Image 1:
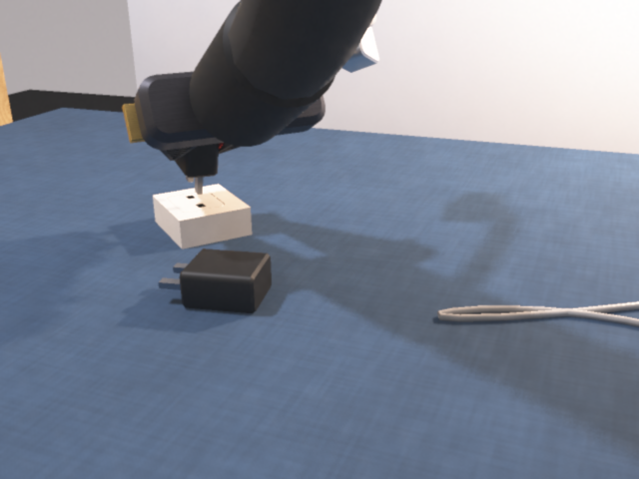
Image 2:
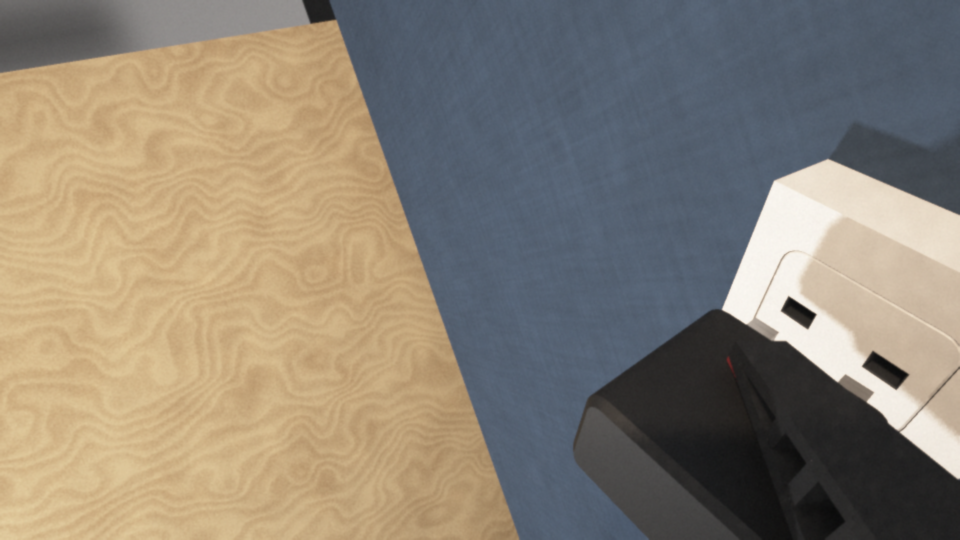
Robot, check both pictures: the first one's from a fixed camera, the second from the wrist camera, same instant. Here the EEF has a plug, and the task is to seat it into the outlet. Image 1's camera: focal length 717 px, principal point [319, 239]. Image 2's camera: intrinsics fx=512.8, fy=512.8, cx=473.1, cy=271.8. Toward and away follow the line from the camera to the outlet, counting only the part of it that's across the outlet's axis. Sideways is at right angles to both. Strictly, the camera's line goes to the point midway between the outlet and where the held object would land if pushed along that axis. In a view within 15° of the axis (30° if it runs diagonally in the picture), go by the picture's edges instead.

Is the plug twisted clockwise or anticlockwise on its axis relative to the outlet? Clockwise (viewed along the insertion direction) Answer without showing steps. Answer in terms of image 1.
Clockwise
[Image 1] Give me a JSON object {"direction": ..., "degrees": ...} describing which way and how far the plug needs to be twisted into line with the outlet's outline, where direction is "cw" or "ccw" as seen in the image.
{"direction": "ccw", "degrees": 2}
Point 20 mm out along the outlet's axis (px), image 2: [785, 372]
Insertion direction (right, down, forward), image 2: [0.87, -0.33, 0.36]
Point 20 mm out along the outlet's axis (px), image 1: [193, 175]
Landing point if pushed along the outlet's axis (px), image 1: [195, 201]
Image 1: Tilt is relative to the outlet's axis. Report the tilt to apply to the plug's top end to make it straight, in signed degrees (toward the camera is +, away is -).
-7°
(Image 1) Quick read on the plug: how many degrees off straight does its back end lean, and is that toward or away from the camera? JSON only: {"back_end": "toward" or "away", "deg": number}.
{"back_end": "toward", "deg": 7}
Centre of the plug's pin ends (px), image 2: [808, 356]
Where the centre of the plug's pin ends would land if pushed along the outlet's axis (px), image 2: [837, 339]
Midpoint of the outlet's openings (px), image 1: [195, 201]
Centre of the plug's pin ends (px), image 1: [193, 186]
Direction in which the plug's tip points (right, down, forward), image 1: [-0.11, 0.88, 0.47]
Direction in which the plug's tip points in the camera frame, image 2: [0.79, -0.37, 0.49]
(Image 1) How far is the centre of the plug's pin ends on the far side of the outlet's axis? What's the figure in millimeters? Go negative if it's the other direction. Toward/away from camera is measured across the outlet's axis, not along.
0
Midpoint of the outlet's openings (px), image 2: [838, 339]
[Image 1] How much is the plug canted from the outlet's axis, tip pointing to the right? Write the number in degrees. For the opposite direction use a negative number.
-6
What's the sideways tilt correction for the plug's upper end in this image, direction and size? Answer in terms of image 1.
Left, 6°
